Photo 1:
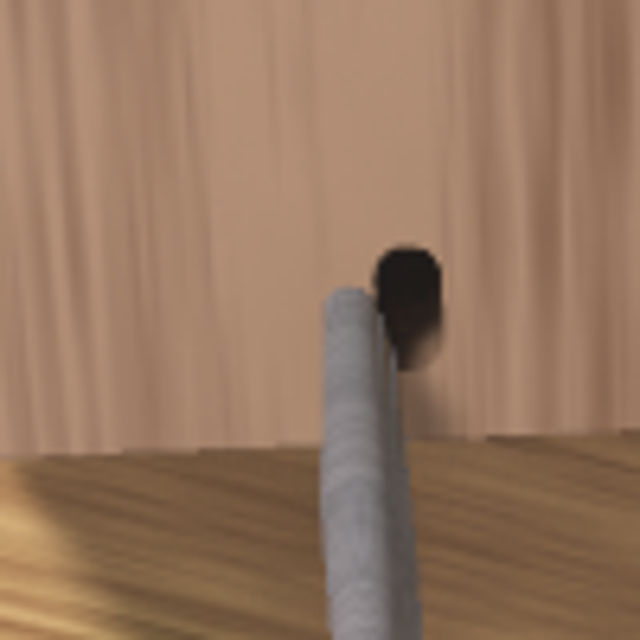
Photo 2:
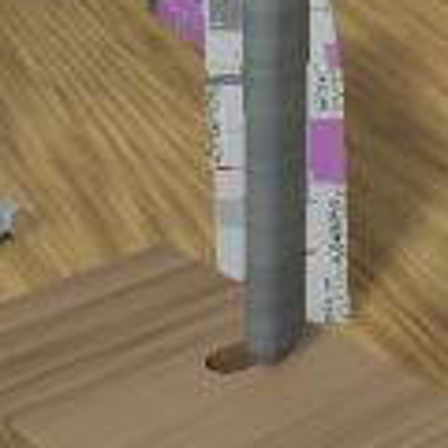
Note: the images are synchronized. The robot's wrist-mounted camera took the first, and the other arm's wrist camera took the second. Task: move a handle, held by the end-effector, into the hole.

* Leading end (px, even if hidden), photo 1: (359, 330)
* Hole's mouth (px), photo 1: (408, 309)
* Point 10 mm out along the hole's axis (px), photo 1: (410, 329)
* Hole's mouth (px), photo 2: (245, 354)
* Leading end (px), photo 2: (275, 356)
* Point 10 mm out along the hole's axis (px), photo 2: (241, 299)
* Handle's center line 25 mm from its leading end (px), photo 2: (275, 210)
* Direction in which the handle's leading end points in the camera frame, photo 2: [-0.07, 0.89, 0.45]
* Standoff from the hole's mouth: 1.2 mm
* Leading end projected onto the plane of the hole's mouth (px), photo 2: (275, 362)
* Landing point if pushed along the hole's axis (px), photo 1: (359, 327)
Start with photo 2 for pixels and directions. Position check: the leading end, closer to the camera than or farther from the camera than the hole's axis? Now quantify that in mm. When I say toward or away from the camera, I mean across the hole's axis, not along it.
3.1 mm closer
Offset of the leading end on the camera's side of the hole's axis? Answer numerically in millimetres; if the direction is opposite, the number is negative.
3.1
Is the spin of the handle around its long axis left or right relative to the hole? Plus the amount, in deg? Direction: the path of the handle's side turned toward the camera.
16.4° right
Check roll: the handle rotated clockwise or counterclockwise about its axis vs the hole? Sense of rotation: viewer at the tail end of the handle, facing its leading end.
Counterclockwise
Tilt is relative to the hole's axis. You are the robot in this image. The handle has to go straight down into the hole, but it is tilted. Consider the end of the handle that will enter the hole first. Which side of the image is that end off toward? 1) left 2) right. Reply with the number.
1
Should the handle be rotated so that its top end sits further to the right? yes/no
no
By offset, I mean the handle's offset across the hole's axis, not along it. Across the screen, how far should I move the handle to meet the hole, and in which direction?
4.6 mm to the left
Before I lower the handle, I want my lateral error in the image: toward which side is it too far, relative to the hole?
The right.
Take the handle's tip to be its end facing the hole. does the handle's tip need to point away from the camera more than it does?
yes
